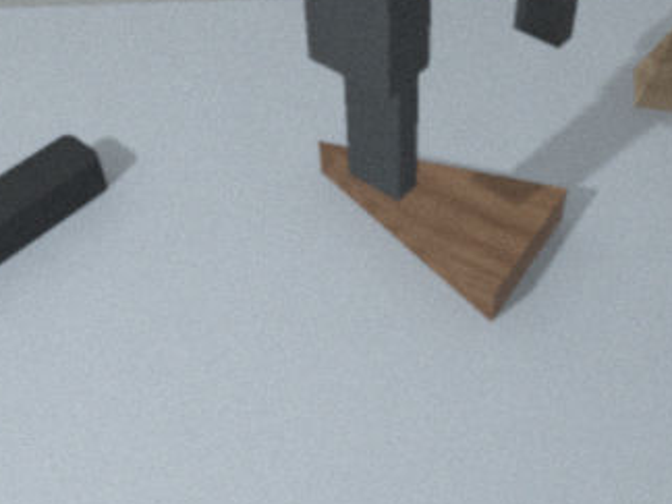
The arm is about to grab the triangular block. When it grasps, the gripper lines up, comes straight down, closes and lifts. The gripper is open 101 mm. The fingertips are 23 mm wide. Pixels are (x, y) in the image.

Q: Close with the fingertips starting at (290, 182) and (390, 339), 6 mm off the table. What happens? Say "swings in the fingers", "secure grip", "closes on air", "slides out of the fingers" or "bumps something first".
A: closes on air
